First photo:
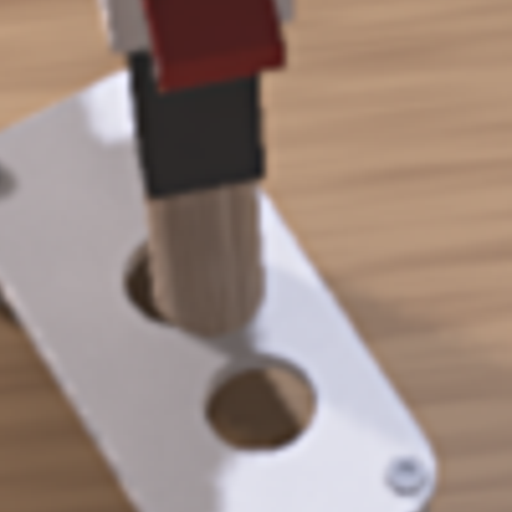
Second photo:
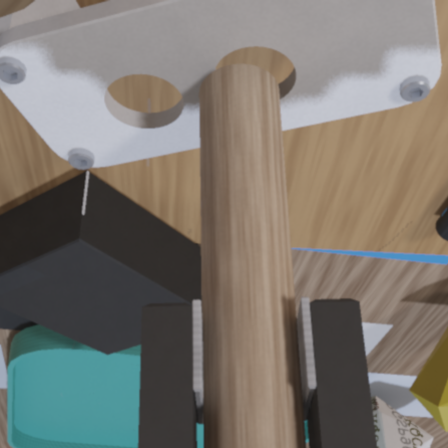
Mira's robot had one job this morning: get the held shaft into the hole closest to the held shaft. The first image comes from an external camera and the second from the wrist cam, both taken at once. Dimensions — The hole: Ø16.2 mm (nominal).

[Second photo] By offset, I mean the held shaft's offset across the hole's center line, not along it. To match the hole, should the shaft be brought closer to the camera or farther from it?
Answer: Closer
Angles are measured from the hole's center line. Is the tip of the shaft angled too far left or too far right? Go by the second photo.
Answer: Too far left
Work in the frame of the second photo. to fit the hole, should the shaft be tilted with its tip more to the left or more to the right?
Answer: right
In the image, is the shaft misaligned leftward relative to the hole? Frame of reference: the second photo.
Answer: Yes
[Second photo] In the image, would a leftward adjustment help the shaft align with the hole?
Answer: No
